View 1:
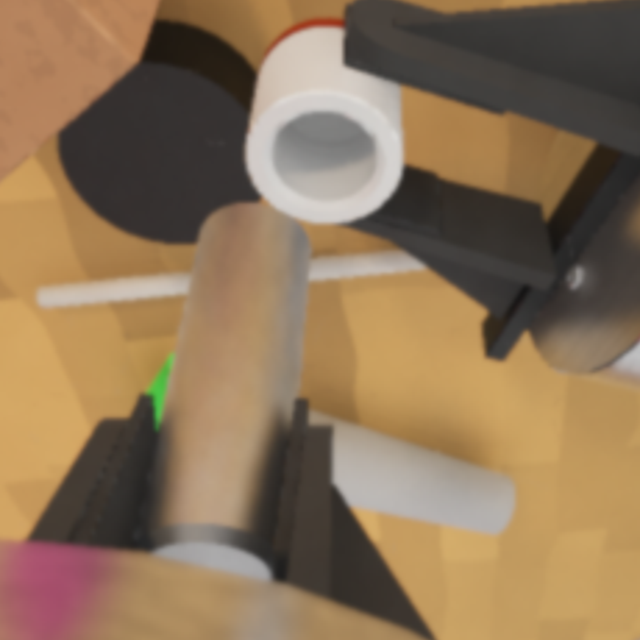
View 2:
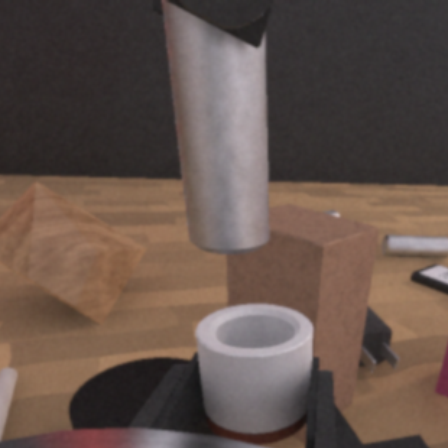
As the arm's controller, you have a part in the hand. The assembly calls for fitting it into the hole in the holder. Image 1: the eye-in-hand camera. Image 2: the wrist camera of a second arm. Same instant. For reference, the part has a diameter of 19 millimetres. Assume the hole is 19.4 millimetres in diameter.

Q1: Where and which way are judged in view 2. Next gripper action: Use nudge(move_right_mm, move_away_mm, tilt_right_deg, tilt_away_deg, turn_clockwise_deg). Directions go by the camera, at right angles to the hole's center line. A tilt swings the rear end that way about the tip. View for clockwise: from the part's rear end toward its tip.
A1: nudge(4.9, -10.4, 0, 0, 0)
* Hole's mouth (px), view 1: (324, 162)
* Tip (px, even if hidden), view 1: (256, 241)
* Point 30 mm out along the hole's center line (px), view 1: (315, 276)
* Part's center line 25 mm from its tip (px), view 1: (240, 349)
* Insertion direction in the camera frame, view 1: [0.02, -0.77, 0.63]
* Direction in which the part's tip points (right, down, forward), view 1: [0.02, -0.77, 0.63]
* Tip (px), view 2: (230, 244)
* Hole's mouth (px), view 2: (255, 326)
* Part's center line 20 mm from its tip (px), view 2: (224, 155)
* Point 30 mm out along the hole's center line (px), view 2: (250, 199)
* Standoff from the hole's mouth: 17.4 mm
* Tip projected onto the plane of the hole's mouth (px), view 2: (234, 309)
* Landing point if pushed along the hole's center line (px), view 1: (265, 179)
